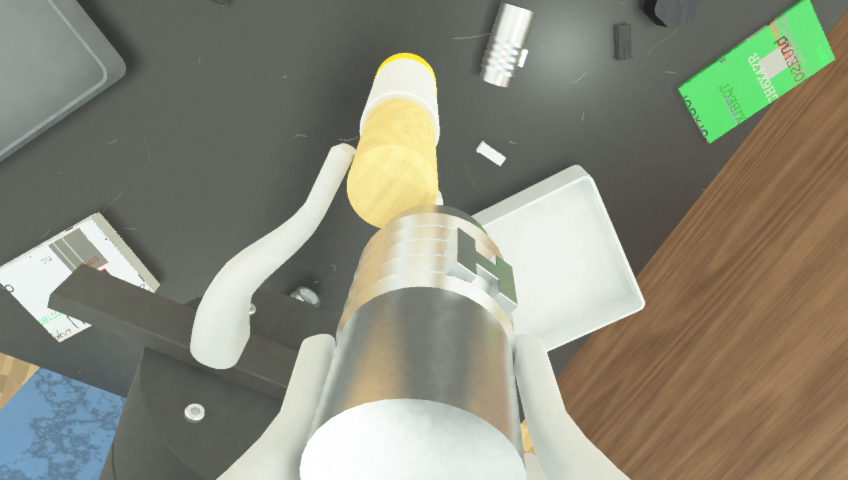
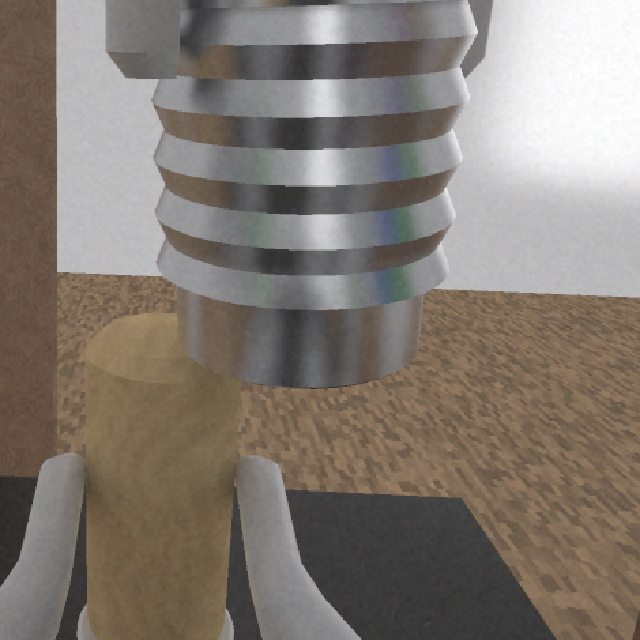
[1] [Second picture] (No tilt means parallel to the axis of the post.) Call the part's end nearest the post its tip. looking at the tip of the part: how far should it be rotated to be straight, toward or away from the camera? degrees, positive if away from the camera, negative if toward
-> -2°
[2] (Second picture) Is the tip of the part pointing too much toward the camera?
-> No
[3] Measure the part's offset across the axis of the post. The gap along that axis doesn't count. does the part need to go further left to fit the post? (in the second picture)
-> yes
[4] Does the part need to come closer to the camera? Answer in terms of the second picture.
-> No.
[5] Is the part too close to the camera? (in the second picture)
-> Yes.
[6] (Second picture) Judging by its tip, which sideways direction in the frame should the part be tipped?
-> Left
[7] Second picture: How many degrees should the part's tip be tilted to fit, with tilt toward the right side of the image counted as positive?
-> -3°
